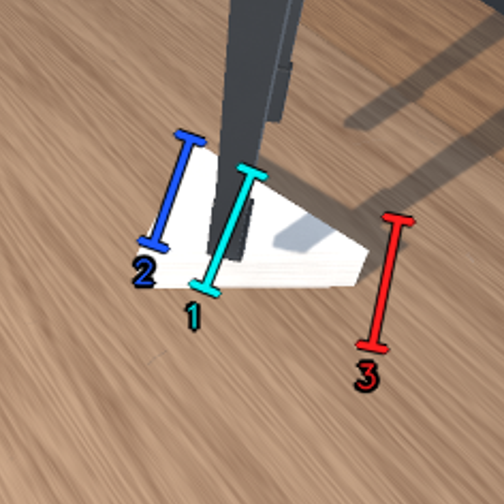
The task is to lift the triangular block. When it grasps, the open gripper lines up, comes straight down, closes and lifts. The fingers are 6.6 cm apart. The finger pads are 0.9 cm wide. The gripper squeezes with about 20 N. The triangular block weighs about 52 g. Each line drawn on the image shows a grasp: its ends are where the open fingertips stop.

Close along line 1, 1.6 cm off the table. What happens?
It's held firmly, and lifts cleanly.
